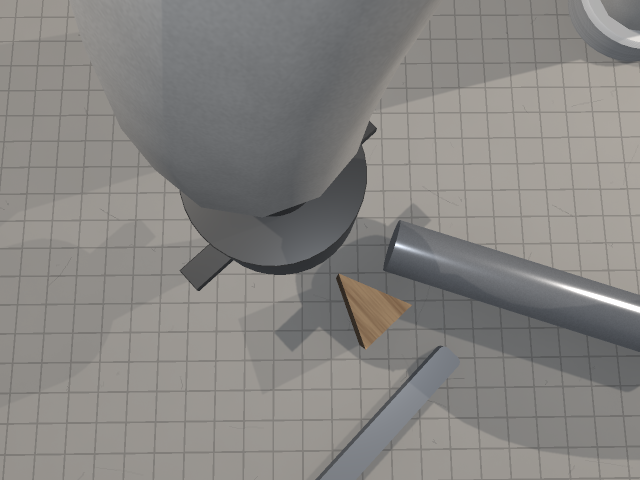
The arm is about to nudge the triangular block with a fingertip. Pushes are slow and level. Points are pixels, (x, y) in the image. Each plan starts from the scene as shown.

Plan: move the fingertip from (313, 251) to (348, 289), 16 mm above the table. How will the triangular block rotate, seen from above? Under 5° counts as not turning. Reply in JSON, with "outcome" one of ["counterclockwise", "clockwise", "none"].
{"outcome": "none"}

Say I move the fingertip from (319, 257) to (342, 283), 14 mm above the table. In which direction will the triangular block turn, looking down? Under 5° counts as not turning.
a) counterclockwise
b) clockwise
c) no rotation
c
